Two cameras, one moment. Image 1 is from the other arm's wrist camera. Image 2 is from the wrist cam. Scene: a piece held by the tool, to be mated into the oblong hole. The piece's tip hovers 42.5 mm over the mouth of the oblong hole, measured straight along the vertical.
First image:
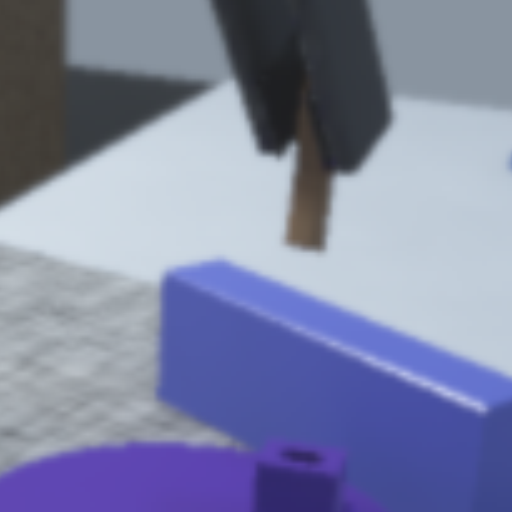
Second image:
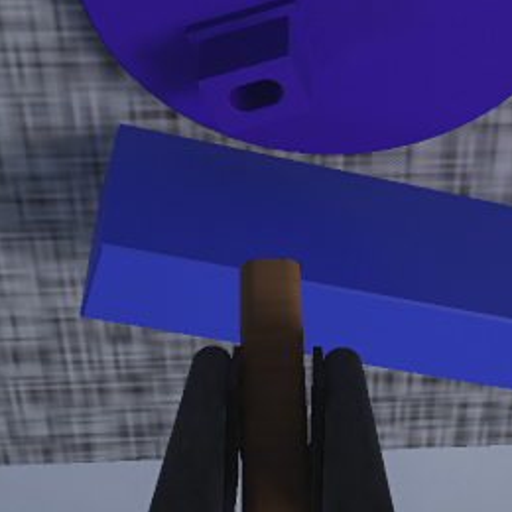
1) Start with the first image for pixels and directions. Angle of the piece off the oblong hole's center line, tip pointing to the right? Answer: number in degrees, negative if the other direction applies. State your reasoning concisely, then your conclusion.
Tip at (304, 248)
10 mm back along its center line: (311, 194)
If it were straight, that would be at (308, 196)
The difference has a component of 2.4 px to the right
At about 5.43 px/mm, that's 2.4 / 5.43 = 0.4 mm
Its back end leans asin(0.4 / 10) = 2° that way, so its tip points to the left
Answer: -2
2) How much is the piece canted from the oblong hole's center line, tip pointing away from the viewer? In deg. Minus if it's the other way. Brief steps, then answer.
If it were straight, the piece would be seen about 73° from end-on
It's seen about 81° from end-on
Its back end leans 81 - 73 = 8° away from the viewer, so its tip points toward the viewer
Answer: -8
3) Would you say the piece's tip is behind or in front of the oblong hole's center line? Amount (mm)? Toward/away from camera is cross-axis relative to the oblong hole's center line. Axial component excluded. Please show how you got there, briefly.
The first image: tip at (304, 248), oblong hole at (302, 455)
The second image: tip at (269, 267), oblong hole at (255, 96)
Let g be the gap along the axis, d the offset away from the first image's camera, and s the offset to the right in the first image
s ≈ -3.0 mm
In the first image it looks 38.6 mm out along the axis: 0.91 g + 0.41 d = 38.6
In the second image it looks 2.5 mm across the axis (right is positive): 0.5 d - 0.86 s = 2.5
Solving: g = 42.5 mm, d = -0.2 mm
Answer: 0.2 mm in front
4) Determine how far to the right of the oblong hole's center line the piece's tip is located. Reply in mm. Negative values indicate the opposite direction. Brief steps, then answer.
Tip at (304, 248), oblong hole at (302, 455)
Gap along the axis ≈ 42.5 mm
Pushed straight in, it lands at (287, 455)
Its miss has a component of 15.3 px to the left
Scale that way ≈ 5.09 px/mm
Offset = 15.3 / 5.09 = 3.0 mm
Answer: -3.0
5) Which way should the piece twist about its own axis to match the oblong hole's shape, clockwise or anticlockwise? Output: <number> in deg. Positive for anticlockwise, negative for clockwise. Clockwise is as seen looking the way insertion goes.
21
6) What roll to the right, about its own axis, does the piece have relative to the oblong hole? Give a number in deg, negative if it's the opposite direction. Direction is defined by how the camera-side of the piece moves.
-21
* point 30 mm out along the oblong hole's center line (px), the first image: (315, 312)
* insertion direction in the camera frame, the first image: [-0.06, 0.92, 0.39]
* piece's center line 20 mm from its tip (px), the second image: (273, 392)
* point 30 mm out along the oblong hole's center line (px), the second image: (252, 216)
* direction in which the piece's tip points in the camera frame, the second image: [-0.10, -0.69, 0.71]
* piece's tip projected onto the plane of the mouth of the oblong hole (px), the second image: (270, 88)
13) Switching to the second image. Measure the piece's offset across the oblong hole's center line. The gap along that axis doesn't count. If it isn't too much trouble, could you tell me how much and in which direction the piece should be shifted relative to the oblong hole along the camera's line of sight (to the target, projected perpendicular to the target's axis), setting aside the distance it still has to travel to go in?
1.7 mm away from the camera
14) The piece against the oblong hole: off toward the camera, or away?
toward the camera
